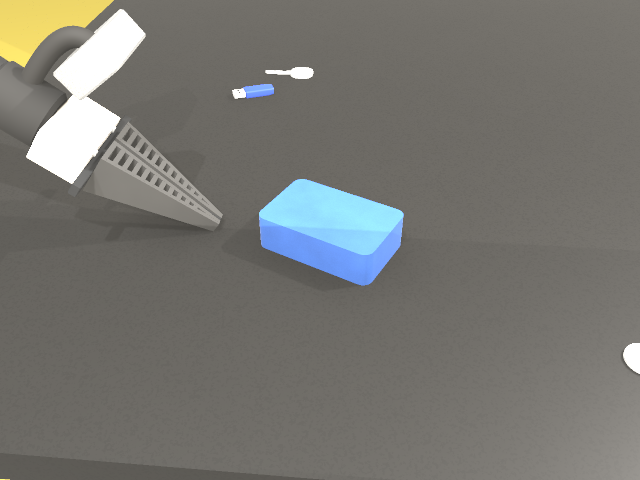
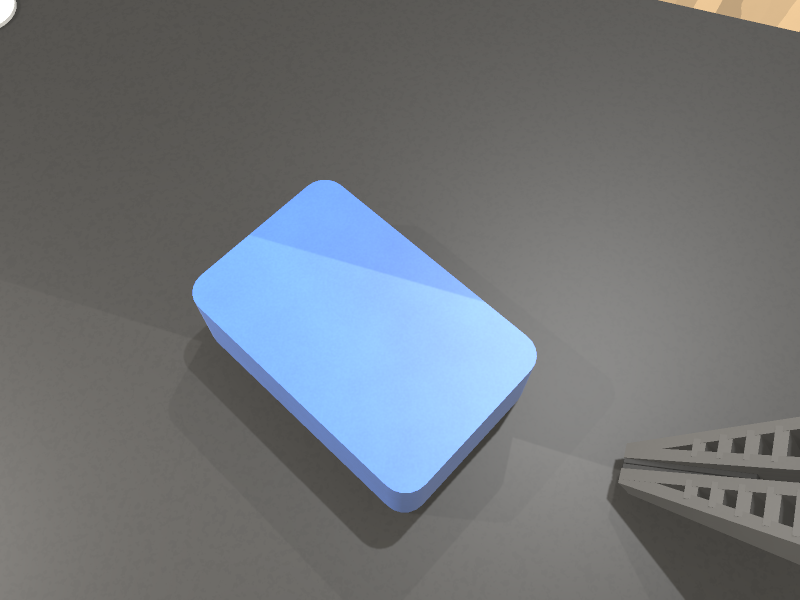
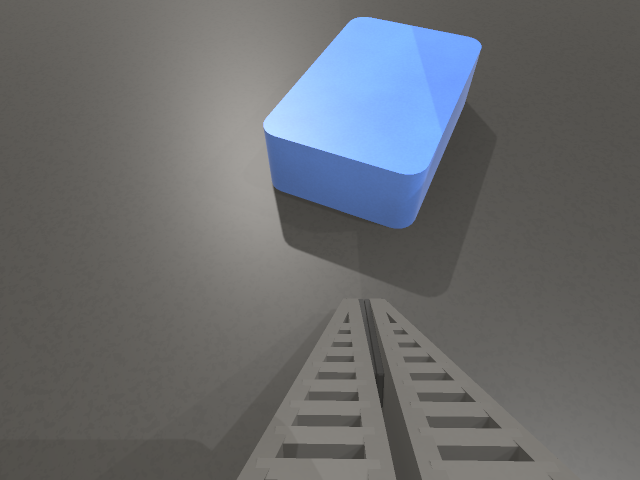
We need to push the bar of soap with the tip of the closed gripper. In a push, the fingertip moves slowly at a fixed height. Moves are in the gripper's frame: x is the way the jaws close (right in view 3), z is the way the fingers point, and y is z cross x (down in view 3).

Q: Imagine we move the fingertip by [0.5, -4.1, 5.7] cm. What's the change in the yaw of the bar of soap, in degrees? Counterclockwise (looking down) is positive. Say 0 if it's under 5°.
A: 0

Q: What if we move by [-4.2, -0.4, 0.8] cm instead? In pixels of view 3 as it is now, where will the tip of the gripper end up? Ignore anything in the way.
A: [228, 288]

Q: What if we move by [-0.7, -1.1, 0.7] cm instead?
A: [339, 268]

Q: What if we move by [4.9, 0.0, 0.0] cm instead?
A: [529, 312]
